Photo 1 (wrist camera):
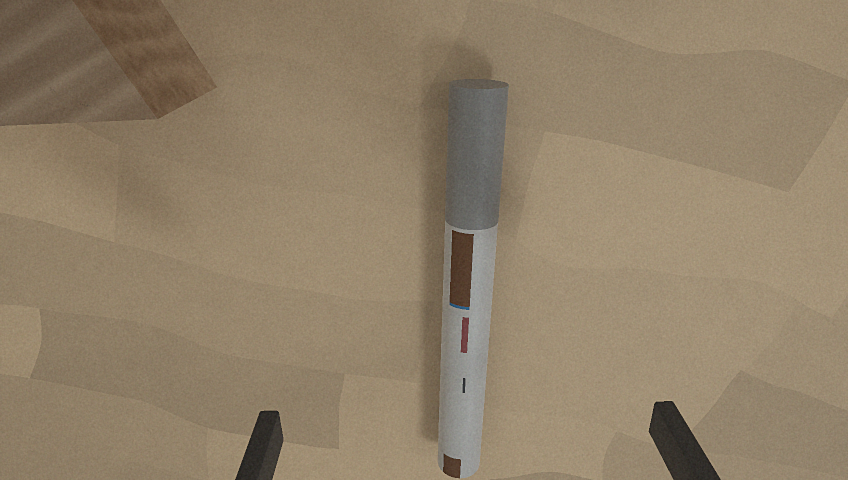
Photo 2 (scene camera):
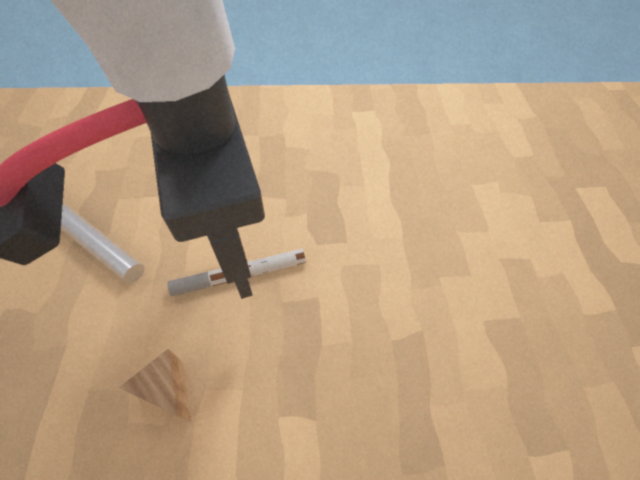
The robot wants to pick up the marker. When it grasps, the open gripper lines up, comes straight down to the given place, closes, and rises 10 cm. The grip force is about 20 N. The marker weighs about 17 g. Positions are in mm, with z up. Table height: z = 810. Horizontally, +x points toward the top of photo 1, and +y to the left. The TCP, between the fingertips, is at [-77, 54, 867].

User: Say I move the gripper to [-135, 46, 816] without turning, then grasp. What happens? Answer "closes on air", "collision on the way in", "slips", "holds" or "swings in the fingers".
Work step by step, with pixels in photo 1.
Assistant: Open fingertips: [348, 443] and [591, 437]
Their height above the table: 6 mm
Way in: clear.
The fingers overlap it by 10 mm from their tips.
Width at the pads: 15 mm
Once gripped, the pads press on it head-on.
Weight: about 17 g
Center of mass: [467, 302], 62 mm horizontally from the middle of where it's gripped
The pads can hold that.
Answer: holds

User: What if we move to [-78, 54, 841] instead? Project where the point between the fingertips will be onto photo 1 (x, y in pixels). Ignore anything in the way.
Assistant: [459, 361]

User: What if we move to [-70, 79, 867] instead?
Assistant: [362, 400]

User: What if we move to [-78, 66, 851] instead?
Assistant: [419, 383]
